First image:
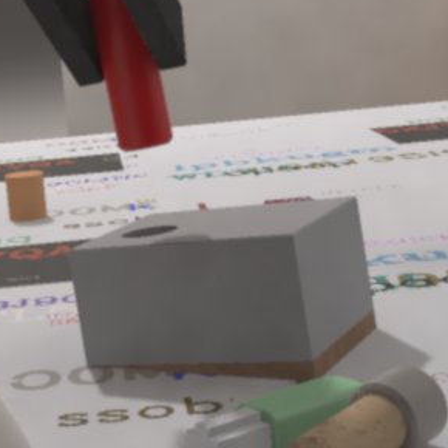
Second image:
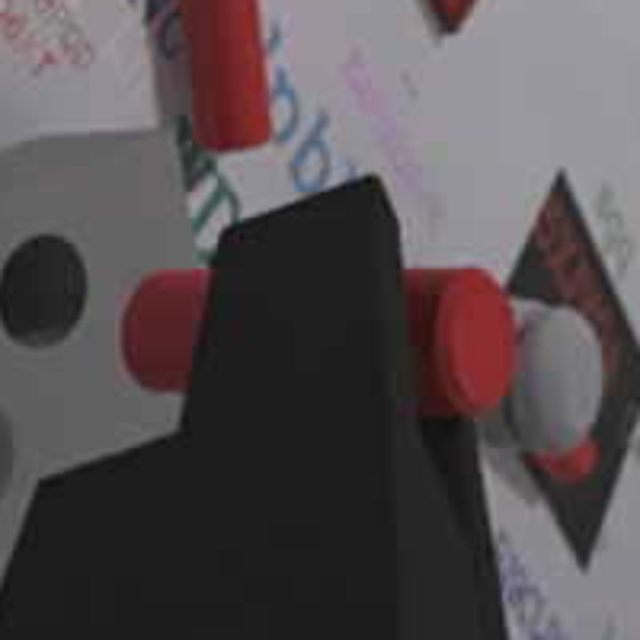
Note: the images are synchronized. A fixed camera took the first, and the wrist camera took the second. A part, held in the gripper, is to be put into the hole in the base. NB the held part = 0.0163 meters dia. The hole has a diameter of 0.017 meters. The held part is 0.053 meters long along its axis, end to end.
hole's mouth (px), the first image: (149, 231)
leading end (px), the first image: (146, 147)
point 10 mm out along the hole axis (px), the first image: (144, 198)
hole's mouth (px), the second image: (43, 291)
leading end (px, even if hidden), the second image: (159, 330)
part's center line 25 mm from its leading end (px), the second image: (295, 334)
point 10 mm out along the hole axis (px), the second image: (87, 294)
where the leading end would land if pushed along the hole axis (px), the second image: (44, 319)
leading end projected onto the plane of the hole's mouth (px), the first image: (160, 231)
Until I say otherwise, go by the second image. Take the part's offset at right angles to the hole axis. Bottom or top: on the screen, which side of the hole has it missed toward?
bottom
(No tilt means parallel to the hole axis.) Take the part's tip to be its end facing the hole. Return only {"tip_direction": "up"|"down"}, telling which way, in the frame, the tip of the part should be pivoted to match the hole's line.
{"tip_direction": "up"}
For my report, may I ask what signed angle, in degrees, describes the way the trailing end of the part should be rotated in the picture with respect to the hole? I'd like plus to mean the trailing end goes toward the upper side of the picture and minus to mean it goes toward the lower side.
-2°
